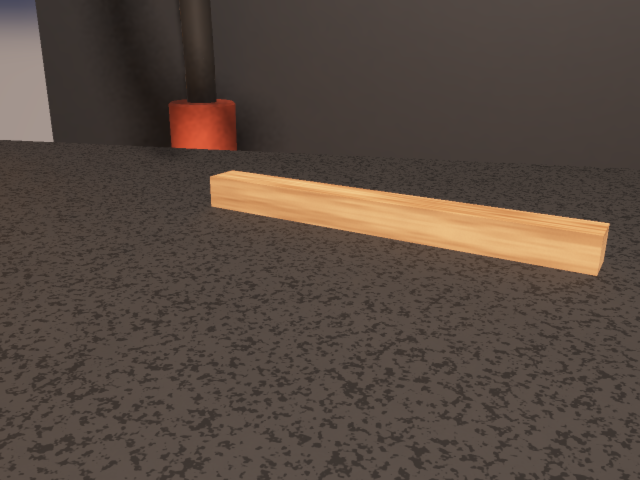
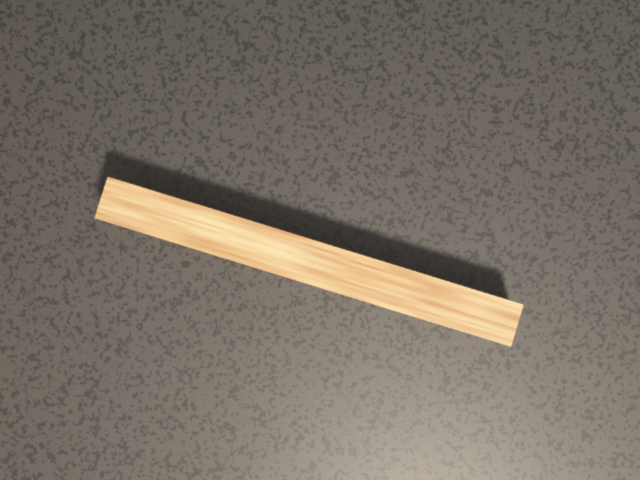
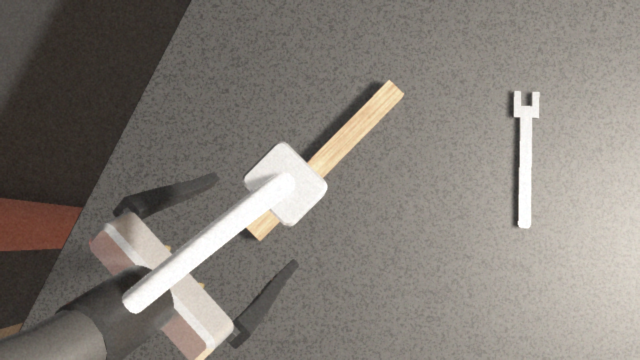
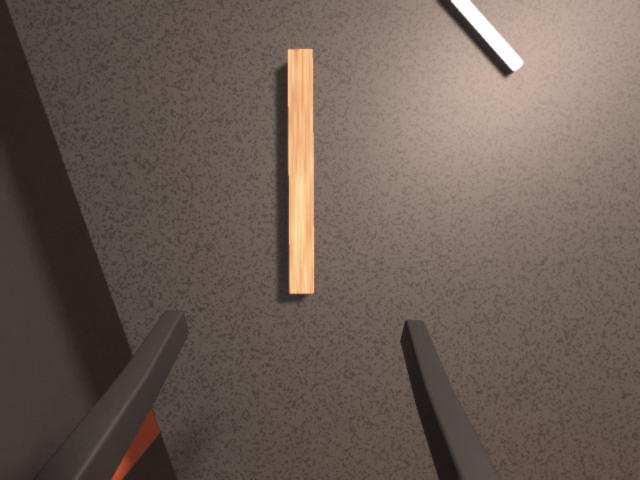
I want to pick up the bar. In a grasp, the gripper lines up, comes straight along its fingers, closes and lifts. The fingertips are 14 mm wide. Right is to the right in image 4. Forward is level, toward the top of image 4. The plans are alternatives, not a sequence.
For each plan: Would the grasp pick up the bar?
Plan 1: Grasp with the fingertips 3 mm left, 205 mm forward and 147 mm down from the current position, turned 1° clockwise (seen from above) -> No
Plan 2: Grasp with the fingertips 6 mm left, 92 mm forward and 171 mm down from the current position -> Yes
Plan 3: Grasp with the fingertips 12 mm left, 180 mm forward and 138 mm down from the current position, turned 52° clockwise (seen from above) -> No
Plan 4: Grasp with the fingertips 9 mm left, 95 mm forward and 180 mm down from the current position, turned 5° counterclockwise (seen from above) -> Yes
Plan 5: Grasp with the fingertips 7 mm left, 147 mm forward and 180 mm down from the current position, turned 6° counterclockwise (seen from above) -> Yes
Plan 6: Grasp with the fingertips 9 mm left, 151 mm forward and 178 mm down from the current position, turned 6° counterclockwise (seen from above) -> Yes
